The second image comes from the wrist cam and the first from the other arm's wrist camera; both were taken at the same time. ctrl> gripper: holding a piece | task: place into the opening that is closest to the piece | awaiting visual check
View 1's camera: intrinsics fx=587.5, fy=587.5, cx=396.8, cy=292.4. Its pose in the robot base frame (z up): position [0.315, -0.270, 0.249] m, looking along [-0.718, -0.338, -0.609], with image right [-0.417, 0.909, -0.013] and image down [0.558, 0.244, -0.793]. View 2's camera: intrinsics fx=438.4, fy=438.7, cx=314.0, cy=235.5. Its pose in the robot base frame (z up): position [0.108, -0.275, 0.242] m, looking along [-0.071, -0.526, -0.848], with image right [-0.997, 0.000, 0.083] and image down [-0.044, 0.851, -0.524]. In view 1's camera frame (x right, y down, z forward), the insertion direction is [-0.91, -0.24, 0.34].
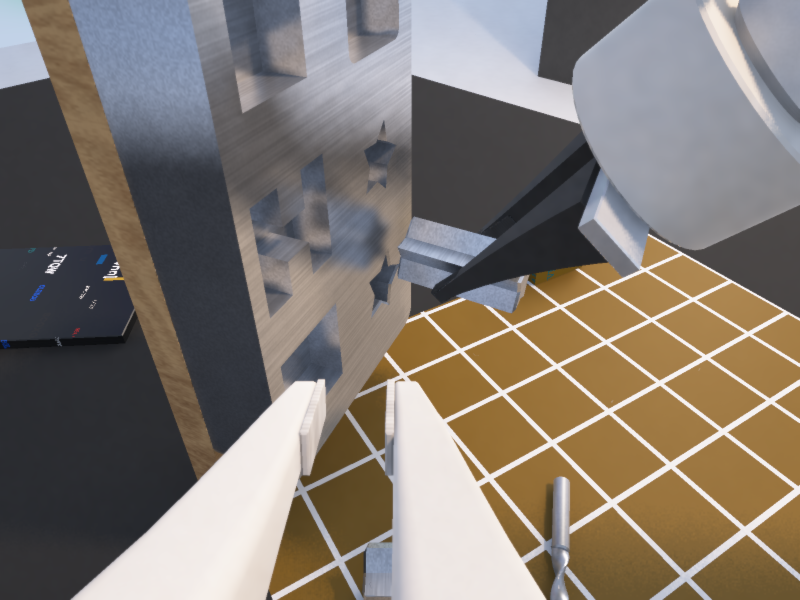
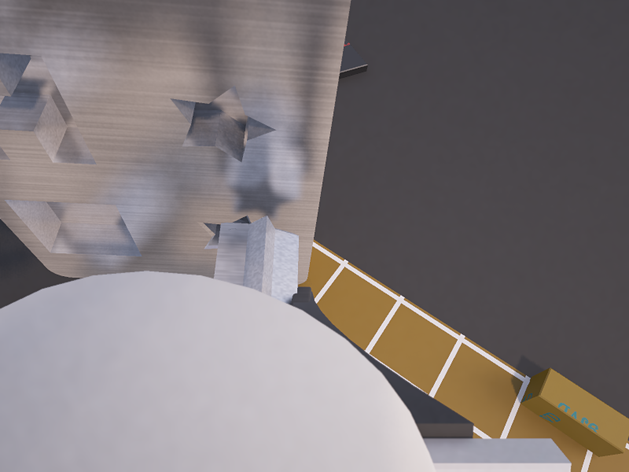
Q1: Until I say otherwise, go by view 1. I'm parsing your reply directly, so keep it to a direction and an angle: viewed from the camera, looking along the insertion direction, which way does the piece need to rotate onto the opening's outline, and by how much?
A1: clockwise 5°
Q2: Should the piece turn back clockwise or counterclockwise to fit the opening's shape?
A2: clockwise
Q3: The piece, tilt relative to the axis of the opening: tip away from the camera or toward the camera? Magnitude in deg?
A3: Toward, 2 degrees
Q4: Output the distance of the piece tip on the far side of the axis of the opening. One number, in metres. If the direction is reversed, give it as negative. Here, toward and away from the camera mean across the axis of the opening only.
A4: -0.0019
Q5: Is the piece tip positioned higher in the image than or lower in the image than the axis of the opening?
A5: Higher
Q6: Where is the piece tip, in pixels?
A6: (406, 247)
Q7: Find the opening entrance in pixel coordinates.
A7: (383, 283)
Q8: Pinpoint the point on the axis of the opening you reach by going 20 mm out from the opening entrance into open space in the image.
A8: (425, 294)
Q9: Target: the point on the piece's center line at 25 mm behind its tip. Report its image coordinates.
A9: (460, 262)
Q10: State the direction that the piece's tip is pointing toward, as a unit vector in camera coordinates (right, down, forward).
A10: [-0.91, -0.29, 0.31]
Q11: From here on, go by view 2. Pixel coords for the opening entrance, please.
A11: (236, 237)
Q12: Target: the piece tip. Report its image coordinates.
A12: (258, 232)
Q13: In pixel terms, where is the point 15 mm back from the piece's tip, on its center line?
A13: (255, 271)
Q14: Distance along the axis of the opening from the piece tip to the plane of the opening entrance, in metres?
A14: 0.0070 m
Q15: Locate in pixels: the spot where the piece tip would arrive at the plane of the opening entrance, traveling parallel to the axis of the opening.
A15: (259, 216)
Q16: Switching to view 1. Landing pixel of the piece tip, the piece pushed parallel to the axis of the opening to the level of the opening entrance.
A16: (392, 243)
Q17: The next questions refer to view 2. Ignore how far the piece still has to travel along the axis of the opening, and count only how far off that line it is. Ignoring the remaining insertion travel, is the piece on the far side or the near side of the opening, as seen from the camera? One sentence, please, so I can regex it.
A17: It is on the near side.
